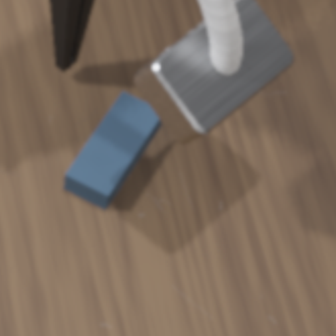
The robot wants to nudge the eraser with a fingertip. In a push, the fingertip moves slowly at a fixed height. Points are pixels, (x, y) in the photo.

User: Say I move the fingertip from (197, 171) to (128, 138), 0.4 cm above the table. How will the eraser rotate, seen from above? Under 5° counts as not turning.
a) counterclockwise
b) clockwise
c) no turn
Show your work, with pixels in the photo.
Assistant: In the photo, it goes mostly left.
The center of mass is at (114, 149).
The push's line passes above the center of mass.
Pushing left, above the center of mass, turns it counterclockwise.
Answer: a
